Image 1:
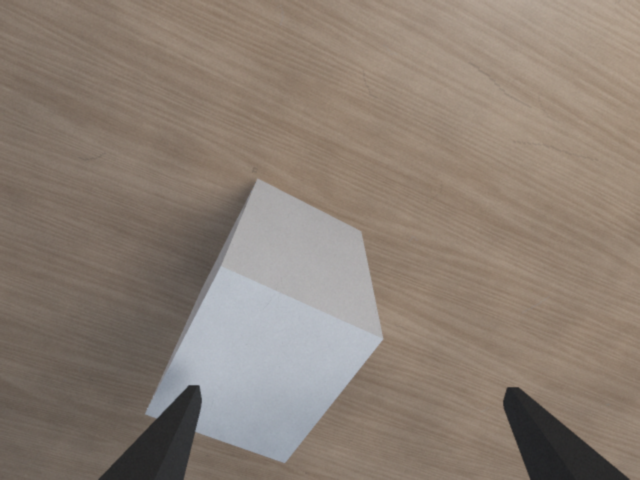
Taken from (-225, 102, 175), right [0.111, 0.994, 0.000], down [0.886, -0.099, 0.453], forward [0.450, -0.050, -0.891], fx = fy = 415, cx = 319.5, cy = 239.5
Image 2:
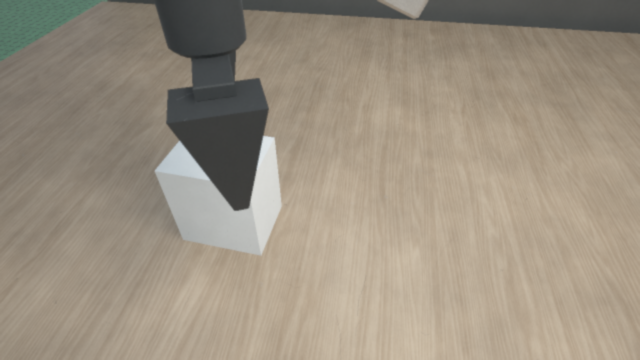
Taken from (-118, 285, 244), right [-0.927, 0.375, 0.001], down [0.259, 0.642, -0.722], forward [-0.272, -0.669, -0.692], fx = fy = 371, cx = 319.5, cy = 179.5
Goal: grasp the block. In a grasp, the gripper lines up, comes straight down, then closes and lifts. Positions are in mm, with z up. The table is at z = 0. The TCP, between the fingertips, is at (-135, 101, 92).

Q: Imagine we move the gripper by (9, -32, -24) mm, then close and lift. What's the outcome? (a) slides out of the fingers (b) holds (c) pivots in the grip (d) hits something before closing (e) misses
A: b

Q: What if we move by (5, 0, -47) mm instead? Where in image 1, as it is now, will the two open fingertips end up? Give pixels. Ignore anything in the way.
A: (235, 306) and (454, 308)

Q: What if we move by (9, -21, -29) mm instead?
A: (170, 350) and (409, 352)
